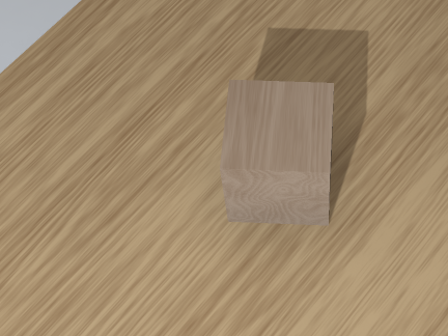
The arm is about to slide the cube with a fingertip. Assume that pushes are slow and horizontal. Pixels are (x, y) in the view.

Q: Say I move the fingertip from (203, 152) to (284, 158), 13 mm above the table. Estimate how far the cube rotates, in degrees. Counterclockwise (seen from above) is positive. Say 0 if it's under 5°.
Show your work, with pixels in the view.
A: In the view, it goes mostly right.
The center of mass is at (279, 153). Projected to the push's height, it's at (280, 169).
The push's line passes above the center of mass.
Pushing right, above the center of mass, turns it clockwise.
Answer: -14
